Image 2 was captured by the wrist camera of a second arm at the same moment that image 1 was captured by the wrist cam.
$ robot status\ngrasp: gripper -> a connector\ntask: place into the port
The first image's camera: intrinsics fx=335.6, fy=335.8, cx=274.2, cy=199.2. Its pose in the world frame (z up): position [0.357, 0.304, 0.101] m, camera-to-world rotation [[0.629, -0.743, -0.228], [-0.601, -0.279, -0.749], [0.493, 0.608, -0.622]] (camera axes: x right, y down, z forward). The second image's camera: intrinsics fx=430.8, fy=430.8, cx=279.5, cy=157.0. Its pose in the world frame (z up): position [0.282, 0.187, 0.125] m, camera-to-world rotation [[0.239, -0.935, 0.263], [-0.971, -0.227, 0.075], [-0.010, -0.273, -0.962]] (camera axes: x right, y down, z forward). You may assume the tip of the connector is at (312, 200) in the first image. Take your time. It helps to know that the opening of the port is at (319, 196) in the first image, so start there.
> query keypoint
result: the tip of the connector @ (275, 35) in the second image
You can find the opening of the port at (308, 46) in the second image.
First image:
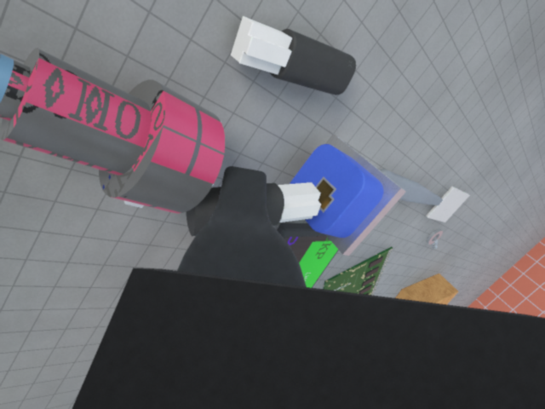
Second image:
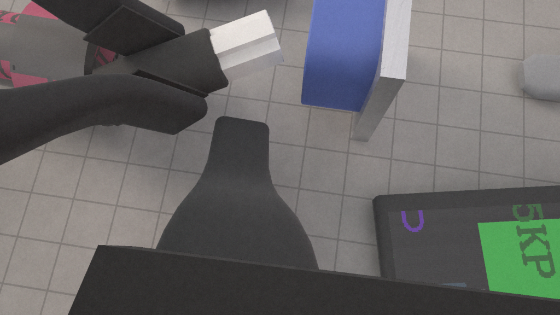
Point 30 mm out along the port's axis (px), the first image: (268, 176)
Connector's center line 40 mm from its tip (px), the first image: (205, 211)
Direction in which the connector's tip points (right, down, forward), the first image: [0.90, -0.09, 0.44]
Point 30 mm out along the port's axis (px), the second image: (193, 31)
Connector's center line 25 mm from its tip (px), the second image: (180, 70)
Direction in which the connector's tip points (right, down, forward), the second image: [0.94, -0.33, -0.04]
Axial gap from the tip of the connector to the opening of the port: 8.3 mm
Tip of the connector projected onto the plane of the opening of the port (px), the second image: (308, 40)
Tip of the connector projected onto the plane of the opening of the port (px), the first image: (324, 205)

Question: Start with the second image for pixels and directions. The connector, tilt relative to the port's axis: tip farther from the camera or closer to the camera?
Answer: Farther

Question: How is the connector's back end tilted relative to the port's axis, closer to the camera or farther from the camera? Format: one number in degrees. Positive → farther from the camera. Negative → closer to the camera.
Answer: -8

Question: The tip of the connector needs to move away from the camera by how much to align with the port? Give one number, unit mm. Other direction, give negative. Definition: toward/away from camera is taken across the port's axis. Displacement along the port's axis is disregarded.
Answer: 4.4

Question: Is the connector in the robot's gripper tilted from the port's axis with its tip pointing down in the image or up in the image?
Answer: Up

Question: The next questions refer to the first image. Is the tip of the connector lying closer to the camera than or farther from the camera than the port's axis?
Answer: Closer

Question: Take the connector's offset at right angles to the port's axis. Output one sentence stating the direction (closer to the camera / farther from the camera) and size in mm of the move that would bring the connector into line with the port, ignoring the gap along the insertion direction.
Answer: Move it 3.8 mm farther from the camera.
